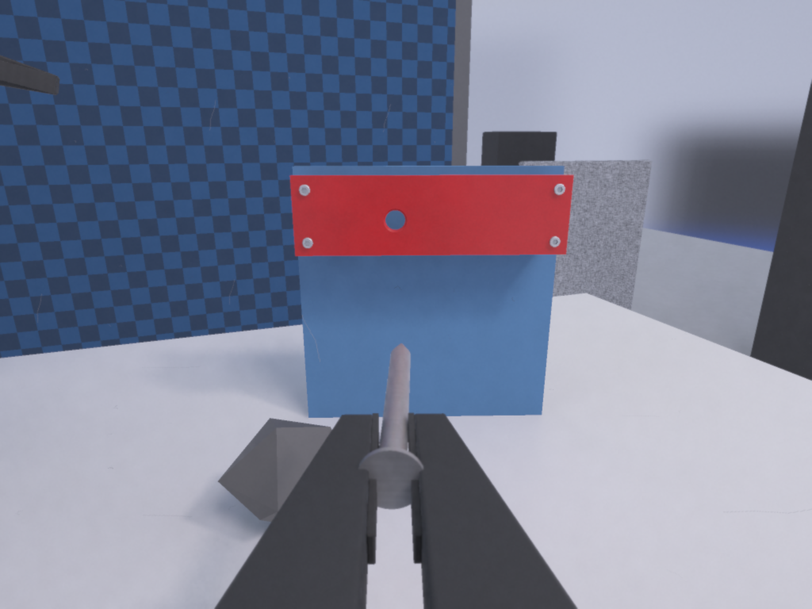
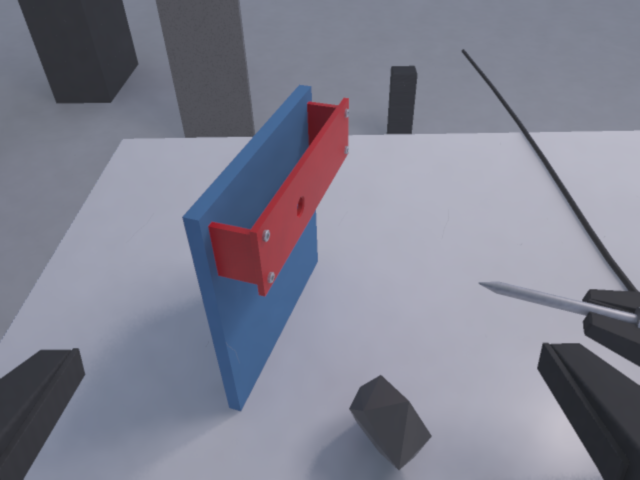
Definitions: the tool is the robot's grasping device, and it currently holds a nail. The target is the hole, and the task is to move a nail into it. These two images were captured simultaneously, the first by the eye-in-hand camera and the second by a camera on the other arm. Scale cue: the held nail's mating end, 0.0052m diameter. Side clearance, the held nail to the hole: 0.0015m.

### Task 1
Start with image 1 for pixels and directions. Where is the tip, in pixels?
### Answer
(401, 344)

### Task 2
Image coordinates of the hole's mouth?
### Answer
(395, 220)

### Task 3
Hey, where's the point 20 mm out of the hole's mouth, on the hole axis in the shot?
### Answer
(395, 228)

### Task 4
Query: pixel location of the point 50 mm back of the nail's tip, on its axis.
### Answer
(393, 444)

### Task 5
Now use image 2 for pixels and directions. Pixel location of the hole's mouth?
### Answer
(300, 206)

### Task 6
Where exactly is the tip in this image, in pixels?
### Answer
(478, 282)

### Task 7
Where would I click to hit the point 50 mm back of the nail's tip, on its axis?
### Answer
(607, 314)

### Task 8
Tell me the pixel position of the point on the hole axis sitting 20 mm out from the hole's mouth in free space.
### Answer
(345, 215)

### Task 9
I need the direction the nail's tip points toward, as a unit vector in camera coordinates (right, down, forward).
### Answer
[-0.93, -0.23, 0.29]

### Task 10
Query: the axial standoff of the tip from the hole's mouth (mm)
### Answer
78.4 mm

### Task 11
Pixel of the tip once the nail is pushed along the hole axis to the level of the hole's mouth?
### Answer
(304, 246)

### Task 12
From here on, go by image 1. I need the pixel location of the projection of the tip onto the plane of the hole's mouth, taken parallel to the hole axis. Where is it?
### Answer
(397, 276)

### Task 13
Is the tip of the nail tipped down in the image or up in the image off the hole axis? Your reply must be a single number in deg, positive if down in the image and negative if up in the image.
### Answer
0

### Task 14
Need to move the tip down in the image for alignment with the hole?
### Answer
No

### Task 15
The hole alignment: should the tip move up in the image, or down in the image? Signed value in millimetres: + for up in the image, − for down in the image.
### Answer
23.4

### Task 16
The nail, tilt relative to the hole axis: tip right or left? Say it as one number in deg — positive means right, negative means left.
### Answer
3

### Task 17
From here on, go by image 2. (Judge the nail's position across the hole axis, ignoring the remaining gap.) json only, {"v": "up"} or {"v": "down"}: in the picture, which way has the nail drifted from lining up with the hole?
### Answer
{"v": "down"}

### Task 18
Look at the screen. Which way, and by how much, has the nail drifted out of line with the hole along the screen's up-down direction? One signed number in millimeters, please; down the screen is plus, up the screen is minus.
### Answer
+17.2 mm
